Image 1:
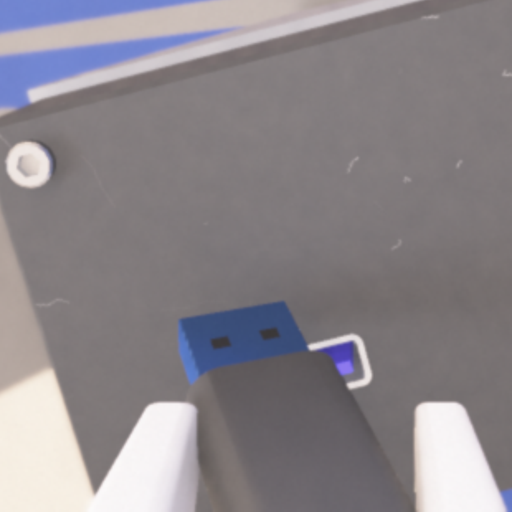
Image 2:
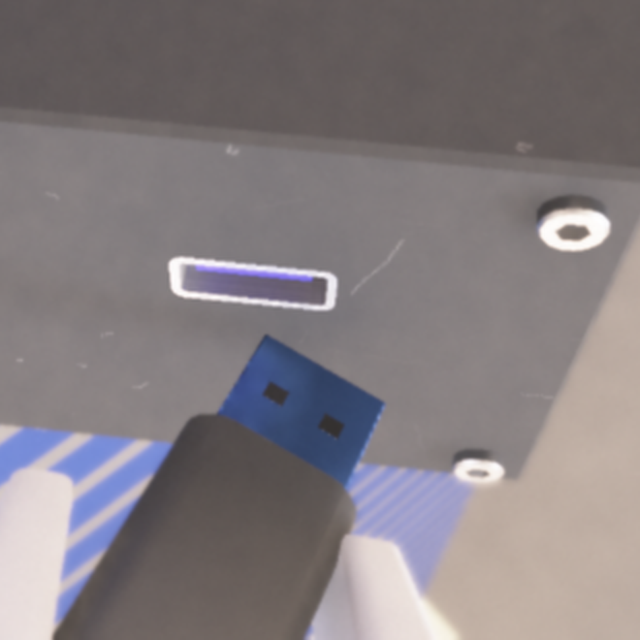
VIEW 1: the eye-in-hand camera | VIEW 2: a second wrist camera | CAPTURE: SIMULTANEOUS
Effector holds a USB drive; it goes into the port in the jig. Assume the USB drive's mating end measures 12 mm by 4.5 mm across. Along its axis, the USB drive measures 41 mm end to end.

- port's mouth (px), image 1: [309, 371]
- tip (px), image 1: [232, 325]
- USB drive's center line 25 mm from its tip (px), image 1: [300, 483]
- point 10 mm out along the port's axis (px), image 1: [303, 409]
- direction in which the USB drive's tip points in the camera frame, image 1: [-0.36, -0.39, 0.85]
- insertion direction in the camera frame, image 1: [0.00, -0.15, 0.99]
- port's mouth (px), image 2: [253, 284]
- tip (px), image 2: [317, 381]
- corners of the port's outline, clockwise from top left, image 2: [177, 261], [329, 276], [326, 306], [180, 291]
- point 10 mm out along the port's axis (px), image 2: [238, 394]
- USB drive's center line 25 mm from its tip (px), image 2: [198, 606]
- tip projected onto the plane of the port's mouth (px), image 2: [321, 340]
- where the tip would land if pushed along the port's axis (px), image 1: [236, 312]
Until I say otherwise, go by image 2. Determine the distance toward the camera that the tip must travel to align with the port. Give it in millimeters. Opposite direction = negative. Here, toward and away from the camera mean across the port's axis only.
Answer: +8.8
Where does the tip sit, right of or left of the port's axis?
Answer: right
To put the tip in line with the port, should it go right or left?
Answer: left
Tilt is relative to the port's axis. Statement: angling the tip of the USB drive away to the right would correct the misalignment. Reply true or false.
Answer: false
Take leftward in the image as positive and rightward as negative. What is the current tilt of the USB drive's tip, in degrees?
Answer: -16.9°
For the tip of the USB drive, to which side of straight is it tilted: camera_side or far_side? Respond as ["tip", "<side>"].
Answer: ["tip", "far_side"]
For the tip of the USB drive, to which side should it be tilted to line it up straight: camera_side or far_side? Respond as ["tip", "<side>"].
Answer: ["tip", "camera_side"]
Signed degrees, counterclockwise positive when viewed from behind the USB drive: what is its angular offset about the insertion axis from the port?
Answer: -14.6
